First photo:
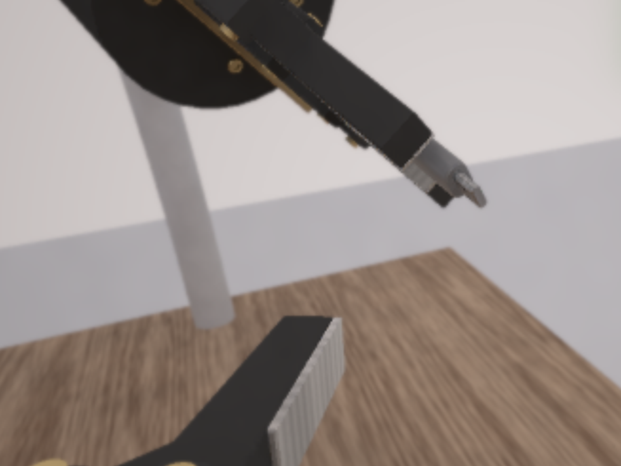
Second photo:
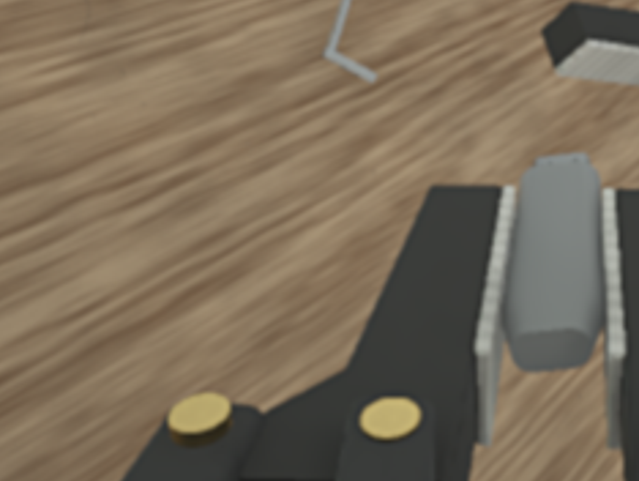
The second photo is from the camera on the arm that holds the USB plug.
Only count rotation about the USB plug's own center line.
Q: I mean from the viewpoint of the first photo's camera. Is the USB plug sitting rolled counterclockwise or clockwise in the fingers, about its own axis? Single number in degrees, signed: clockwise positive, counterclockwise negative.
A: 8
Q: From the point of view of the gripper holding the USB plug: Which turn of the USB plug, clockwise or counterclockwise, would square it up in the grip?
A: clockwise
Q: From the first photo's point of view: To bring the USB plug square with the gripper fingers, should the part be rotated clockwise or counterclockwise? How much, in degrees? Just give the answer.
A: counterclockwise, 8°
